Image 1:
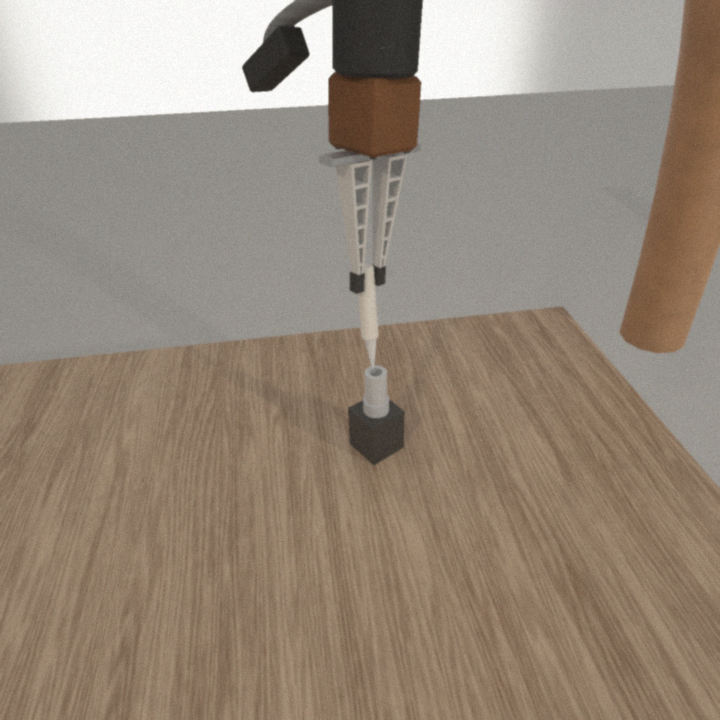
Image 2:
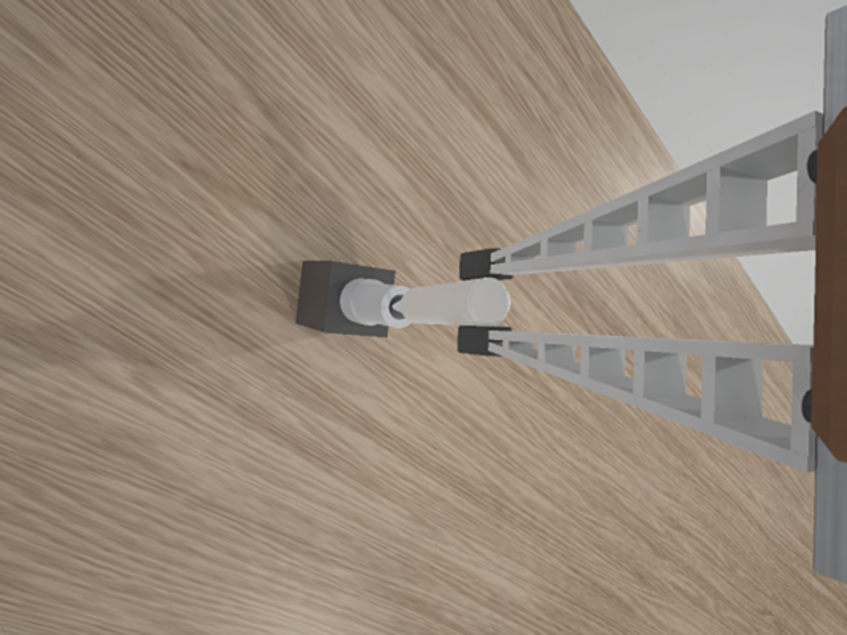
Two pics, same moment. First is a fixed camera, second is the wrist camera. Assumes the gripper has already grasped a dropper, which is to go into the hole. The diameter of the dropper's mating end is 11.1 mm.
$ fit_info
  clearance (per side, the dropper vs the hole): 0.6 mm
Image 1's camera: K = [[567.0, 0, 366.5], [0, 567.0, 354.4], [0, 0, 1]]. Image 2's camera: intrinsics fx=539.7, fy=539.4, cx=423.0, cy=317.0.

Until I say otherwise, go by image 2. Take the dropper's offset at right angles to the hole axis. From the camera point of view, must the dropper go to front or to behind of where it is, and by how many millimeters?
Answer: To behind, 4 mm
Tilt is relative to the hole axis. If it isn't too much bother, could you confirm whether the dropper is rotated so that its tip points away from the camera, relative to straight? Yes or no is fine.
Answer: Yes
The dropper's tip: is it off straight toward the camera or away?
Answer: Away, by 11°.
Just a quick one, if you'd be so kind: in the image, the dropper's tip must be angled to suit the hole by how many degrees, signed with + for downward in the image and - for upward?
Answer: -4°
